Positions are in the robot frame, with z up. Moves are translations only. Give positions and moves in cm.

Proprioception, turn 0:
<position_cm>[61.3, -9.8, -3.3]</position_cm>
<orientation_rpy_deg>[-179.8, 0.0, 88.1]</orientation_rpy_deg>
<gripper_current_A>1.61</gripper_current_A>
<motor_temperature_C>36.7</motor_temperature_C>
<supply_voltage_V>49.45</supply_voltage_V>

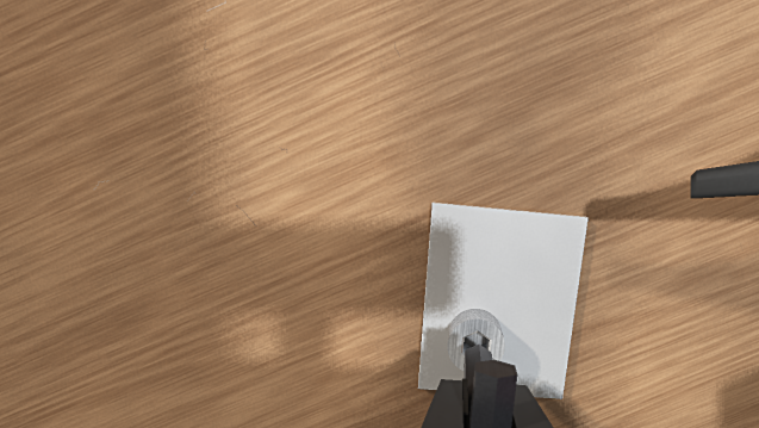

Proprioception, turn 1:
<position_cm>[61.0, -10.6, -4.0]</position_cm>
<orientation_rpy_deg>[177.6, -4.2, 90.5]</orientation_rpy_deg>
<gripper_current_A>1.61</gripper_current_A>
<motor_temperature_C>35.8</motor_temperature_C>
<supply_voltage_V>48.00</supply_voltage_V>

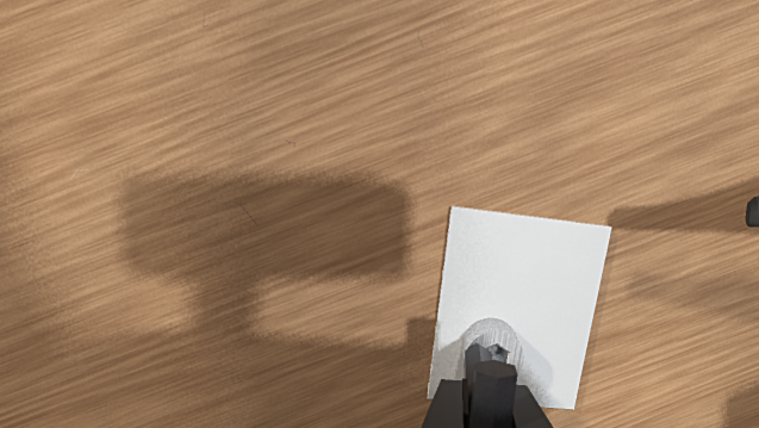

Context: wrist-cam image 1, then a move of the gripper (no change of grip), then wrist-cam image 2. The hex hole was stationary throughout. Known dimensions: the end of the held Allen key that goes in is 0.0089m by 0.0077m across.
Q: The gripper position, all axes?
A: [61.0, -10.6, -4.0]

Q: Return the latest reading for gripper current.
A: 1.61 A
